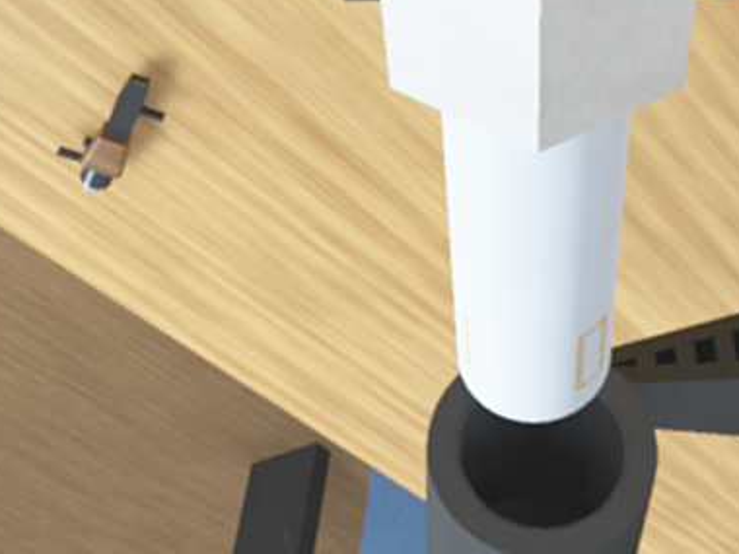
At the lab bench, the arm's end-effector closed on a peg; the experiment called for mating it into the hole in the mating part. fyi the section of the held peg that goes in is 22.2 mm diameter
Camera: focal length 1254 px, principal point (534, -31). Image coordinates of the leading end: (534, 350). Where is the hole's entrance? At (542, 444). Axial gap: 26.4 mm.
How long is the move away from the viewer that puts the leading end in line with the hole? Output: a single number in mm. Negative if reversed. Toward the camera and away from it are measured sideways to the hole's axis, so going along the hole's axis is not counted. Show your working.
Leading end at (534, 350), hole at (542, 444)
Gap along the axis ≈ 26.4 mm
Pushed straight in, it lands at (524, 444)
Its miss has a component of 2.5 px toward the viewer
Scale that way ≈ 5.82 px/mm
Offset = 2.5 / 5.82 = 0.4 mm
So: 0.4

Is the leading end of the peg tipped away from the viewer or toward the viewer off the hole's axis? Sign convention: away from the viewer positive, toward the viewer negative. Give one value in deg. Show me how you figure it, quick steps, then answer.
If it were straight, the peg would be seen about 33° from end-on
It's seen about 31° from end-on
Its tail end leans 33 - 31 = 2° toward the viewer, so its leading end points away from the viewer
So: 2

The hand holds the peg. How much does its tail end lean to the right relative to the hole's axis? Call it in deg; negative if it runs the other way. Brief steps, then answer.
Leading end at (534, 350)
50 mm back along its center line: (536, 126)
If it were straight, that would be at (558, 115)
The difference has a component of 20.6 px to the left
At about 8.32 px/mm, that's 20.6 / 8.32 = 2.5 mm
Its tail end leans asin(2.5 / 50) = 3° that way, so its leading end points to the right
So: -3

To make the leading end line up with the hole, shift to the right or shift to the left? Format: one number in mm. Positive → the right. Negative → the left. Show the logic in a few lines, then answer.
Leading end at (534, 350), hole at (542, 444)
Gap along the axis ≈ 26.4 mm
Pushed straight in, it lands at (524, 444)
Its miss has a component of 17.8 px to the left
Scale that way ≈ 6.25 px/mm
Offset = 17.8 / 6.25 = 2.8 mm
So: 2.8
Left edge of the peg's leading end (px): (459, 343)
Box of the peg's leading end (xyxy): [459, 286, 609, 420]
